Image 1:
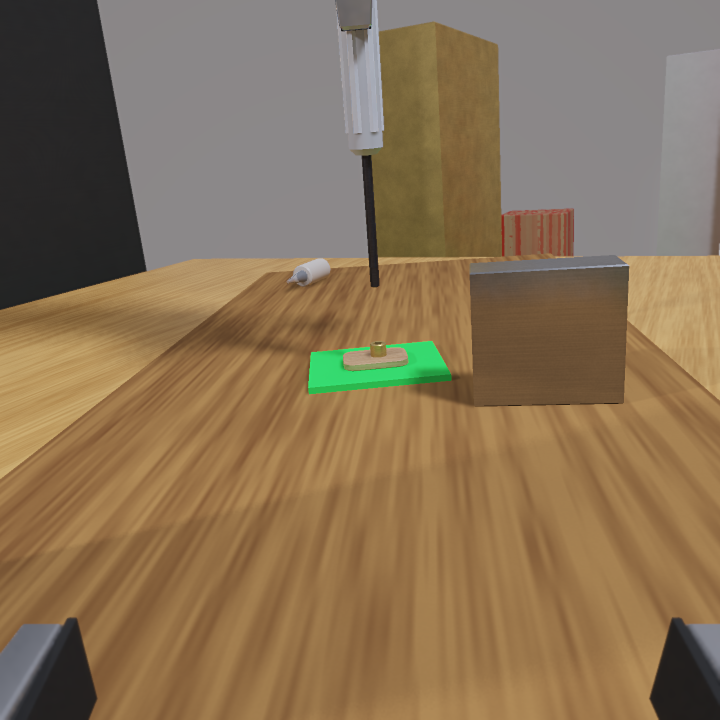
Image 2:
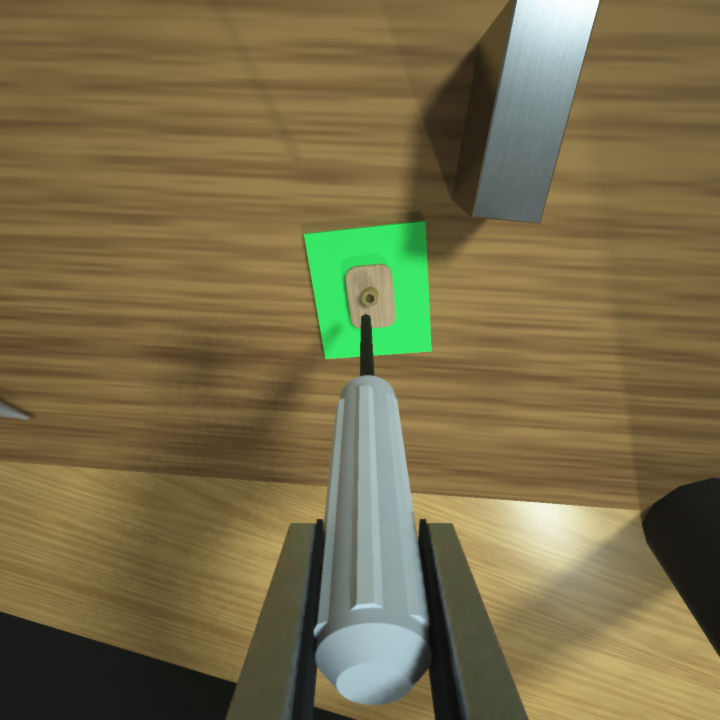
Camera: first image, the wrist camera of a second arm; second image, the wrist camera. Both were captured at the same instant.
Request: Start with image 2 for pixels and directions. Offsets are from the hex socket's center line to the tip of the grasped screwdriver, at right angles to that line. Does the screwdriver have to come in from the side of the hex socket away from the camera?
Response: No
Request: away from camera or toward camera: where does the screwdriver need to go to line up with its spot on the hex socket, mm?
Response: away from camera, 1 mm
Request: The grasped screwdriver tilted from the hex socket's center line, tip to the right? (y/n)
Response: no
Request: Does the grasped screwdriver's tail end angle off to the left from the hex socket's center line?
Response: no
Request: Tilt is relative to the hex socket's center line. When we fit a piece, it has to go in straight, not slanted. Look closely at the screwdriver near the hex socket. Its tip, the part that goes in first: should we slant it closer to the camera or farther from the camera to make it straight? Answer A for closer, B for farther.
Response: A
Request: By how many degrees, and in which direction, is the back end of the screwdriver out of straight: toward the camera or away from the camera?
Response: 2°, toward the camera
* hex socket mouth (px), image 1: (377, 343)
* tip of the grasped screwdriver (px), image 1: (375, 286)
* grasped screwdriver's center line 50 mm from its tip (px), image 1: (368, 183)
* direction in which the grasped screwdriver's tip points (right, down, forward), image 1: [0.07, 0.93, 0.37]
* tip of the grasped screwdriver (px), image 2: (365, 318)
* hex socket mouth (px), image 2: (369, 298)
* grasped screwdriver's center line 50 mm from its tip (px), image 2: (367, 373)
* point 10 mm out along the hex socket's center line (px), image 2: (368, 305)
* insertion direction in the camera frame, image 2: [0.07, -0.44, 0.89]
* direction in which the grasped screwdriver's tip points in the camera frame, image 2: [0.00, -0.43, 0.90]
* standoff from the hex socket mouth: 29 mm
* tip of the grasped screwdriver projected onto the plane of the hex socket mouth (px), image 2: (369, 296)
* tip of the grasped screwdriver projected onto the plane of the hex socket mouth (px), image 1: (379, 342)
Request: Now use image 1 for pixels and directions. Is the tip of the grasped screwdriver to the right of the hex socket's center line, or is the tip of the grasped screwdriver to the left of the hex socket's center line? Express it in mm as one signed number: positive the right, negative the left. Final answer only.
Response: +1
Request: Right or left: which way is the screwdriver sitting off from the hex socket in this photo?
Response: right
